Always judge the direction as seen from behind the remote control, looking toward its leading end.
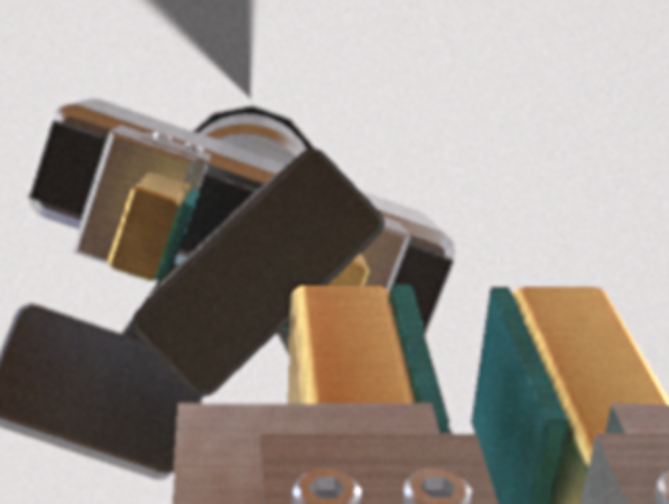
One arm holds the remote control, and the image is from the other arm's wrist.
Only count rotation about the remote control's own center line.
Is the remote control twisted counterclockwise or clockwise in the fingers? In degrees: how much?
Counterclockwise, 27 degrees
